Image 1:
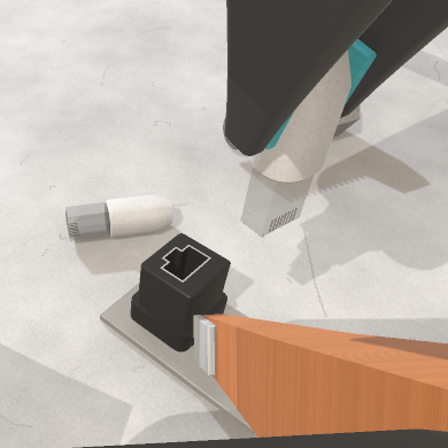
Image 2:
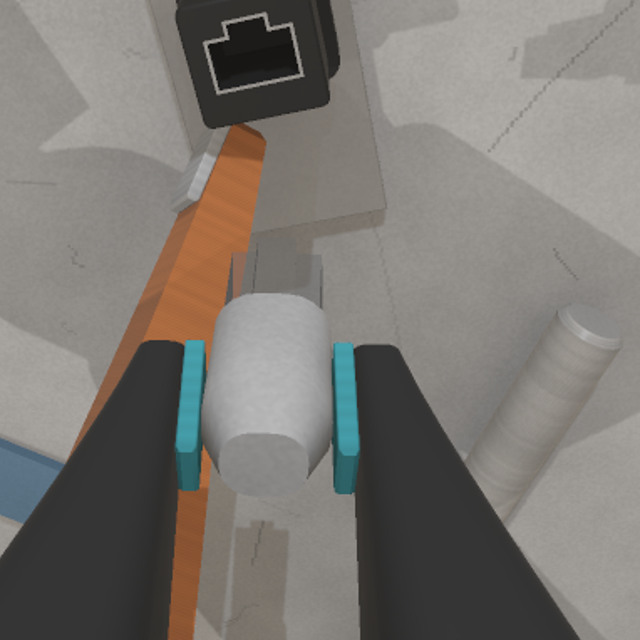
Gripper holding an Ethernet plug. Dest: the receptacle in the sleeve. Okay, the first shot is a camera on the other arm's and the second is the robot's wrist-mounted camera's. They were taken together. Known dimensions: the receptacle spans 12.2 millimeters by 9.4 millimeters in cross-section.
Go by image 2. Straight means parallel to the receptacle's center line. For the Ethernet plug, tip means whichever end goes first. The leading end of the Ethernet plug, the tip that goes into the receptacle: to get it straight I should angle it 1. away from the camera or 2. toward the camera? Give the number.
2

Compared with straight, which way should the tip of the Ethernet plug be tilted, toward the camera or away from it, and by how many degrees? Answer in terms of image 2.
Toward the camera, 2°

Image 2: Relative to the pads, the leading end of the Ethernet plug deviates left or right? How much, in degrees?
2° right

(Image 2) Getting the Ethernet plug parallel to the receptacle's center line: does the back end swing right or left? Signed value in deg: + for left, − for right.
-1

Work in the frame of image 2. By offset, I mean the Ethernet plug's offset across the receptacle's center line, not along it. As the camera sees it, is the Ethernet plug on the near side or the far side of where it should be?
the far side

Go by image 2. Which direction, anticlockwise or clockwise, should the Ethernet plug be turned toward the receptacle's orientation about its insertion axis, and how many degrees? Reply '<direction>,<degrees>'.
anticlockwise,13

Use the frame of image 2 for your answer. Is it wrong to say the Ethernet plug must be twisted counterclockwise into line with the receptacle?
No
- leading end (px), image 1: (269, 219)
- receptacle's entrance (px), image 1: (185, 263)
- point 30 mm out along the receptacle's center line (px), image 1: (201, 177)
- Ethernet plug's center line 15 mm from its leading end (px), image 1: (285, 163)
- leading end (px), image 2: (276, 274)
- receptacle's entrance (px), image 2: (253, 59)
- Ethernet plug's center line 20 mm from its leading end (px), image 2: (270, 360)
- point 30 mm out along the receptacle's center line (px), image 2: (244, 144)
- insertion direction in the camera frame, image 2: [0.03, -0.55, 0.83]
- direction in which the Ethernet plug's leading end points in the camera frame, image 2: [0.05, -0.53, 0.85]
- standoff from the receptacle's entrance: 28.4 mm
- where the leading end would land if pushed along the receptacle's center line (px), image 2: (280, 179)
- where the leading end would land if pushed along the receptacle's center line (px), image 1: (243, 299)
